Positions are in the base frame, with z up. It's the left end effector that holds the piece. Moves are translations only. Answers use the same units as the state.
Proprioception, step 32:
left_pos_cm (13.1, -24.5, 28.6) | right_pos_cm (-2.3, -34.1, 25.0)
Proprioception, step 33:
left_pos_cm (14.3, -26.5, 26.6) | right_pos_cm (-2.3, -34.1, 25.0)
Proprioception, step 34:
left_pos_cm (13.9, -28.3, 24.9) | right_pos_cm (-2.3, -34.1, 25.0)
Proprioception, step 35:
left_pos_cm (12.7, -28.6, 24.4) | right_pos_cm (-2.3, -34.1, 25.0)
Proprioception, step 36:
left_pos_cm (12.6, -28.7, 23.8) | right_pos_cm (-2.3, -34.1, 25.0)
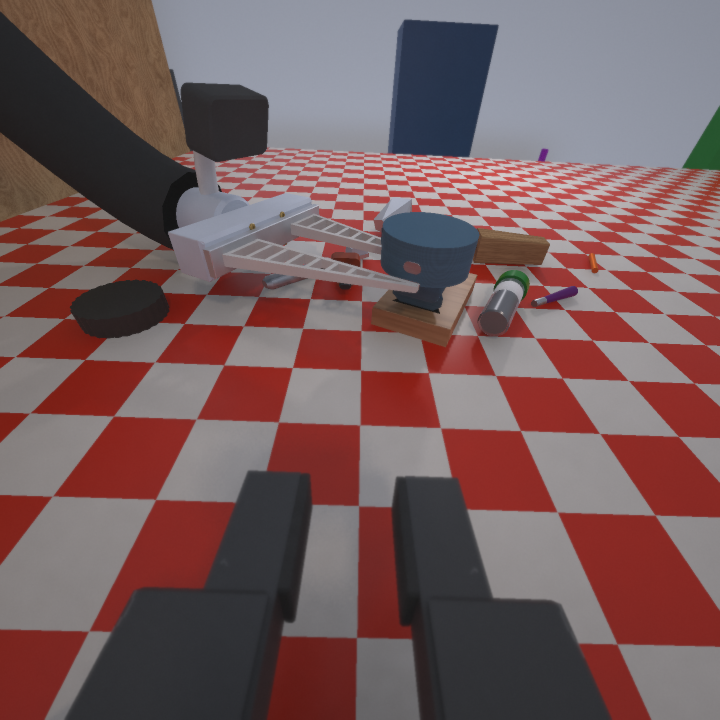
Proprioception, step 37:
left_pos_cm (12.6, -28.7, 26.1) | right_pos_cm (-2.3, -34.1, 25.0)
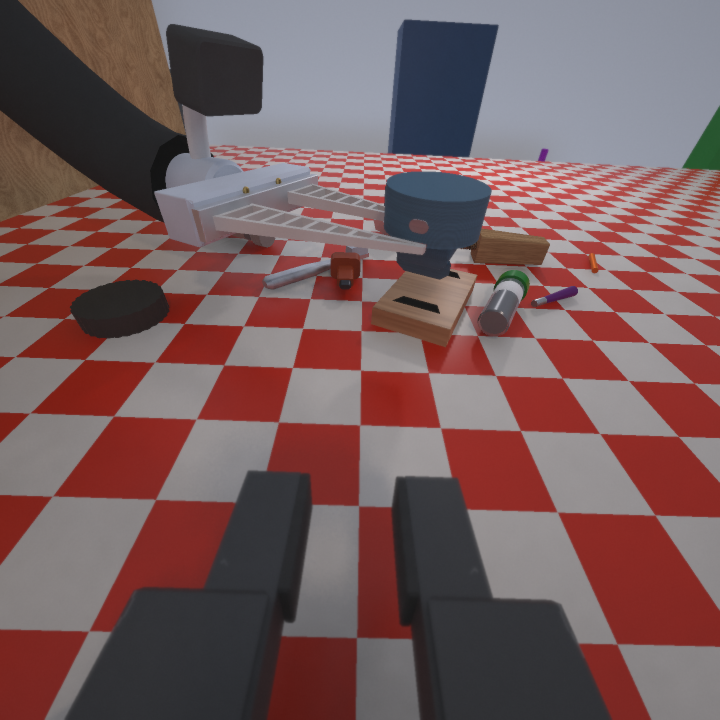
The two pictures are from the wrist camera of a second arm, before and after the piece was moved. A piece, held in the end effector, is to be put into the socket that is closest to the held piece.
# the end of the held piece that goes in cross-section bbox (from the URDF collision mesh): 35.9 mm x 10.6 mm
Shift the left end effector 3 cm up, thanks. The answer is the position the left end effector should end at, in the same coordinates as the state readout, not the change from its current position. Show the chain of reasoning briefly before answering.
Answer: Now at (12.6, -28.7, 26.1)
Move by (0.0, 0.0, 3.0)
x: 12.6 + 0.0 = 12.6
y: -28.7 + 0.0 = -28.7
z: 26.1 + 3.0 = 29.1
Answer: (12.6, -28.7, 29.1)
